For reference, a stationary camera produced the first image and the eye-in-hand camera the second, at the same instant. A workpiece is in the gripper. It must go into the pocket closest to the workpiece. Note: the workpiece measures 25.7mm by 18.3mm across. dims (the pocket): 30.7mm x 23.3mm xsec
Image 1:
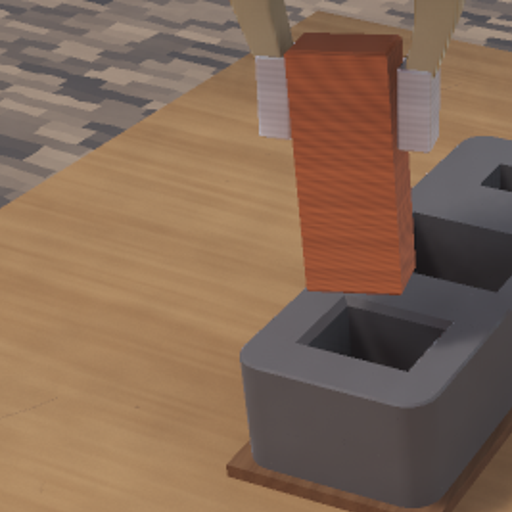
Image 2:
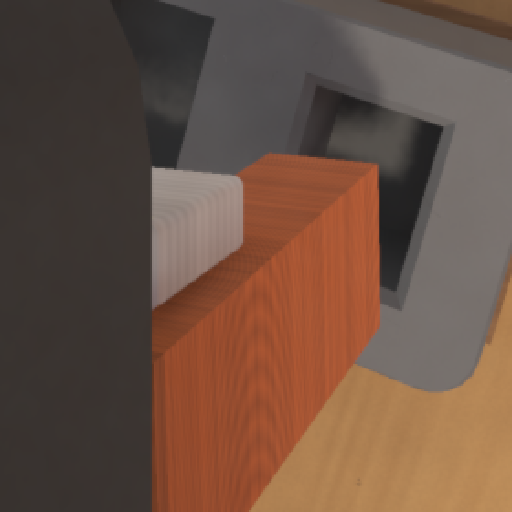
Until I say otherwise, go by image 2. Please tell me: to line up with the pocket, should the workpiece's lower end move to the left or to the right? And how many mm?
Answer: 1.2 mm right

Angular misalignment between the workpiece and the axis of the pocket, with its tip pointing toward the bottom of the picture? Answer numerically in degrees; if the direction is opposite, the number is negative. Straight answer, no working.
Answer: -2

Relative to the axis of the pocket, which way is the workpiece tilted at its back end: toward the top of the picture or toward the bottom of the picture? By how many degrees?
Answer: 2° down

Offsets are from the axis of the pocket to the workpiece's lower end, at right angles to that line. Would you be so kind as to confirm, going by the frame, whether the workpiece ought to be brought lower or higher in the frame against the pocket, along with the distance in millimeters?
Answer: Higher, 3.2 mm

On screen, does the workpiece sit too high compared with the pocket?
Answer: No

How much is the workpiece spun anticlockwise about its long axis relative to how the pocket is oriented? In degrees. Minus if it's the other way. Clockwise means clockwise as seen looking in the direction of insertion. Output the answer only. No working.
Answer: 16

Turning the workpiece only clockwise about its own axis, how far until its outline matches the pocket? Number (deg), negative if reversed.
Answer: 16

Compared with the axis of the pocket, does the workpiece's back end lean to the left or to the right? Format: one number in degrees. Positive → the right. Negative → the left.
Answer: -7

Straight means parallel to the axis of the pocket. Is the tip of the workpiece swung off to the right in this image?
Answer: Yes.
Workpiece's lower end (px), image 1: [362, 280]
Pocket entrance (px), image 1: [375, 332]
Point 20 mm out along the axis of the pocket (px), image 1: [371, 268]
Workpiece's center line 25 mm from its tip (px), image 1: [355, 192]
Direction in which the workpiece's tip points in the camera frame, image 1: [0.00, 0.87, 0.50]
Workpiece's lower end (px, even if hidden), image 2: [325, 236]
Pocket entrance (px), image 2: [353, 190]
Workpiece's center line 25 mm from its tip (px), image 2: [257, 301]
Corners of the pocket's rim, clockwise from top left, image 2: [313, 86], [442, 129], [393, 296], [269, 248]
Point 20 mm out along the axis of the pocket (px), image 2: [325, 226]
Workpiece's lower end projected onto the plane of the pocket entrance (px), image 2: [346, 208]
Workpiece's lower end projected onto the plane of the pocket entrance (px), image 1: [365, 328]

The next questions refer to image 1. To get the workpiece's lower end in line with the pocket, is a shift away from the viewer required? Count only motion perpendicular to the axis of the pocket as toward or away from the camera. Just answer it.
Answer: No

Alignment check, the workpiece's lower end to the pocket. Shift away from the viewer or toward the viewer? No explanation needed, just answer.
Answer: Toward
